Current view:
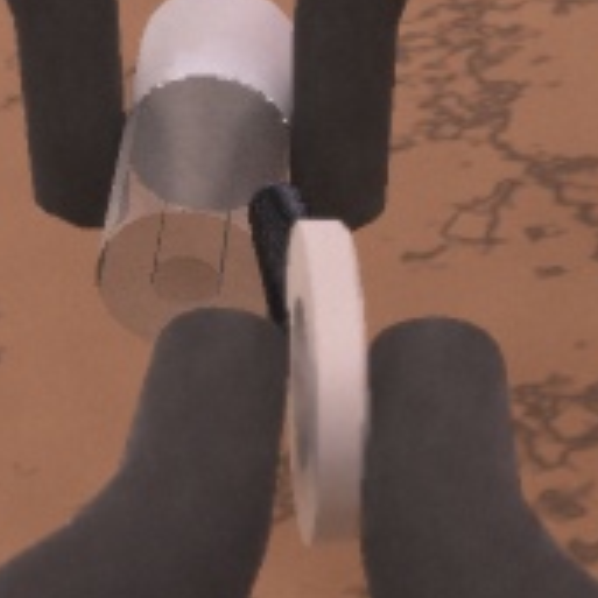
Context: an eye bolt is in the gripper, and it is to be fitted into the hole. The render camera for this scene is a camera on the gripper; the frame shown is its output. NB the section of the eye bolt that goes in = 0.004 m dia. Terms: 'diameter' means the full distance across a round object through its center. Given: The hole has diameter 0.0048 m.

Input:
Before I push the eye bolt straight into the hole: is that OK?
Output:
No. Tilt the eye bolt's tail end 6 degrees left and 19 degrees away from the camera, pivoting on its tip. Move the eye bolt 5.4 mm left and 9.0 mm away from the camera. Then slide it straight in.
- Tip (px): (277,209)
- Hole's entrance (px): (186,283)
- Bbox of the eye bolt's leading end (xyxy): [247, 181, 306, 237]
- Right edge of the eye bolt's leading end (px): (306,212)
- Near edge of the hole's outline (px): (189,256)
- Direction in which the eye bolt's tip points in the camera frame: [-0.03, -0.48, 0.88]
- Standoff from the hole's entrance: 2.1 mm
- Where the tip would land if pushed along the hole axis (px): (279,189)
